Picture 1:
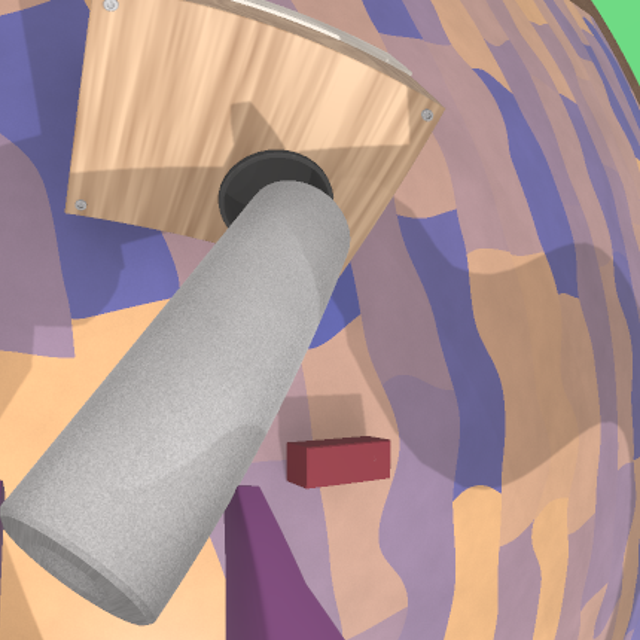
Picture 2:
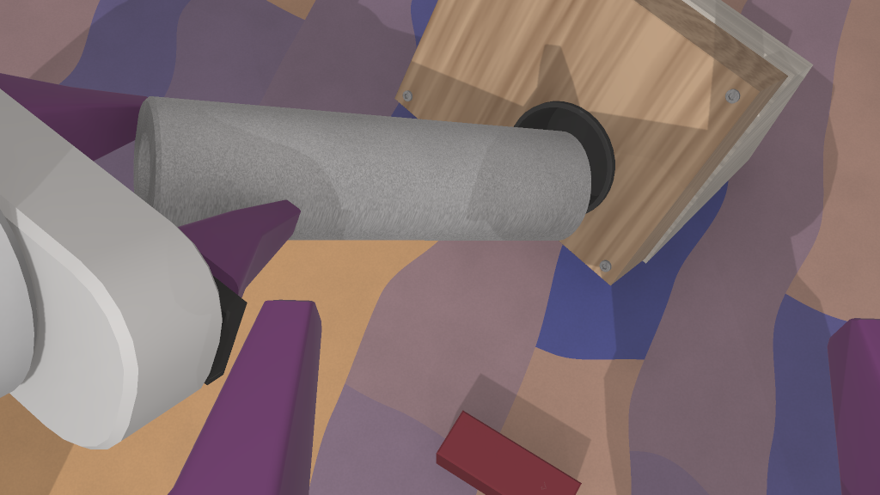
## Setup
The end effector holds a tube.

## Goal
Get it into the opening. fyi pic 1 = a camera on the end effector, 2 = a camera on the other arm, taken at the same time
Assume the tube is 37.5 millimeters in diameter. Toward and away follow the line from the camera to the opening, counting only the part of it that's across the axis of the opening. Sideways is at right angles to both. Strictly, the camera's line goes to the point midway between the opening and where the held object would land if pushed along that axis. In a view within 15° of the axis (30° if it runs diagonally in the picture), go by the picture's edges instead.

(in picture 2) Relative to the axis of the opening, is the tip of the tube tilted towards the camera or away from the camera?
Towards
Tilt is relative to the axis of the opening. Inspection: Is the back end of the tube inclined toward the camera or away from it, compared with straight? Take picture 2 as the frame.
The back end is inclined 17° away from the camera.
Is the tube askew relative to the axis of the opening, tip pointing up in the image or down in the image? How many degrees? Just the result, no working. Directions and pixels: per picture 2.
23° down
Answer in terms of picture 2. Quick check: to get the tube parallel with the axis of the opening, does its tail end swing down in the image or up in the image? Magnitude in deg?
23° down
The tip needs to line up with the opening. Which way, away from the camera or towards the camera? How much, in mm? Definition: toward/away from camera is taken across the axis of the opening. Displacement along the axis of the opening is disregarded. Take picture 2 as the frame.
1 mm away
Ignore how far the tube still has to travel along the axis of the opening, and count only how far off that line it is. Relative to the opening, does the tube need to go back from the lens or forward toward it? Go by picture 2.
Back from the lens, 1 mm.
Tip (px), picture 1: (297, 230)
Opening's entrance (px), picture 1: (277, 204)
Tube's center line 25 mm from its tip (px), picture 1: (277, 266)
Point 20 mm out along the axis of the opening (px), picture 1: (288, 239)
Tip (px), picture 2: (556, 186)
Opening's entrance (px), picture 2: (556, 161)
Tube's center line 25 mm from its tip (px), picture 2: (494, 183)
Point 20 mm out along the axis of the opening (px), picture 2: (527, 175)
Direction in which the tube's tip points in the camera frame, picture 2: [0.87, 0.00, 0.49]
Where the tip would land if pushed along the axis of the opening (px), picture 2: (568, 179)
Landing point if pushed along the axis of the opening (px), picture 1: (292, 215)
